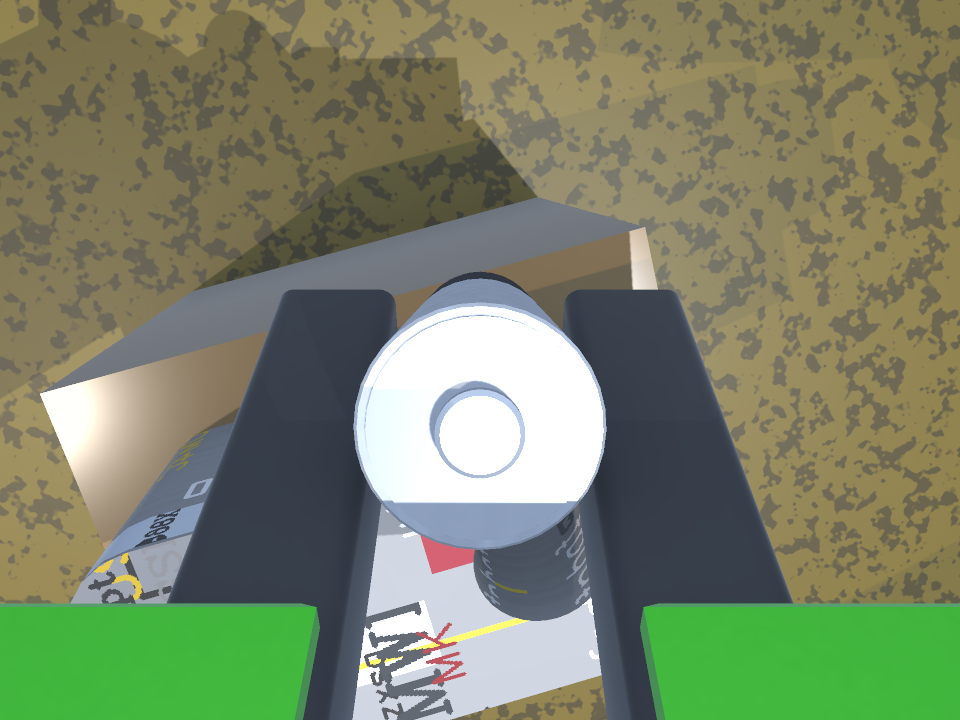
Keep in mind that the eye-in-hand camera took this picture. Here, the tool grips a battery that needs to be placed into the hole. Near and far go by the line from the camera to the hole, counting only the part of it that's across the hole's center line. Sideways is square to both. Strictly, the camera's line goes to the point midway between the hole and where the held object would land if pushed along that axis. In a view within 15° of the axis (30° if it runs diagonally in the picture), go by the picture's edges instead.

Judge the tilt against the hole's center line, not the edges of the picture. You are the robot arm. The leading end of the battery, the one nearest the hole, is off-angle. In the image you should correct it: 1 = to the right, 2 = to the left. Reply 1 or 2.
2
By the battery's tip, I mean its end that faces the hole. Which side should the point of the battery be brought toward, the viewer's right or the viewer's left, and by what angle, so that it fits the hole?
The viewer's left, 3°
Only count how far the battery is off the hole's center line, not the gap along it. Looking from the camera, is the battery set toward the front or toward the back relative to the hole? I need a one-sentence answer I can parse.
It is set toward the front.
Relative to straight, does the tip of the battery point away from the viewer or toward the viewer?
away
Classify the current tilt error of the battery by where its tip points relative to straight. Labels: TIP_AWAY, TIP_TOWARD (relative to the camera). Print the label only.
TIP_AWAY
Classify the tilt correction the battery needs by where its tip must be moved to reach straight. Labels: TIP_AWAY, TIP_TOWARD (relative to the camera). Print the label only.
TIP_TOWARD
